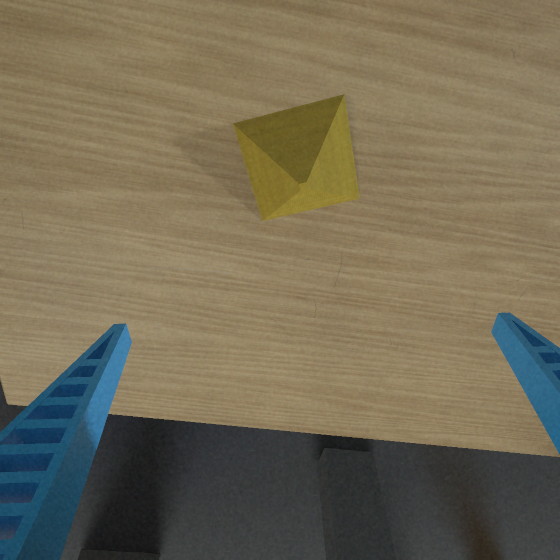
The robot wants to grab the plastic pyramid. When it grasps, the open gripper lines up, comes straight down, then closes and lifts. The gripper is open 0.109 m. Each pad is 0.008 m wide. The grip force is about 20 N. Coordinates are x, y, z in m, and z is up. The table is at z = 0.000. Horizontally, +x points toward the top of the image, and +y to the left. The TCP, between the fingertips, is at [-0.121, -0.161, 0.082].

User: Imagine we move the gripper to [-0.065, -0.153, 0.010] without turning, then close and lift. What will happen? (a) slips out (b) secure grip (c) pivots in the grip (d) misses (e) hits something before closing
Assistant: d

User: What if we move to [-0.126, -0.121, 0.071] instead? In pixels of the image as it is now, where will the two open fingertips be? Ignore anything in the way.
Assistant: [17, 321] and [352, 312]

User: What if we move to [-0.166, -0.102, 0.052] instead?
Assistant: [24, 364] and [288, 357]

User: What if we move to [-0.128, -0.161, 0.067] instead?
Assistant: [145, 318] and [469, 309]

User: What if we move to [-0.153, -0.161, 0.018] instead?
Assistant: [180, 289] and [414, 283]
